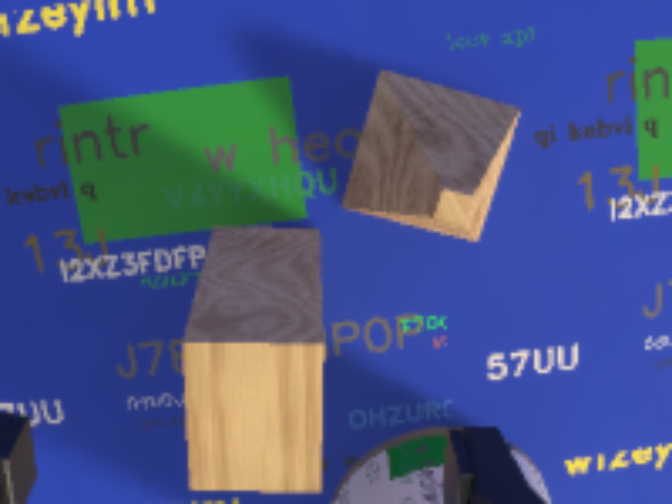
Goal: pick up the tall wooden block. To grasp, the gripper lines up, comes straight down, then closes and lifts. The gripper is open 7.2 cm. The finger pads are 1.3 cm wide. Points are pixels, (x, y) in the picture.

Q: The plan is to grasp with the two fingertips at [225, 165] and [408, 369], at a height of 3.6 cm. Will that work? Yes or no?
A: No
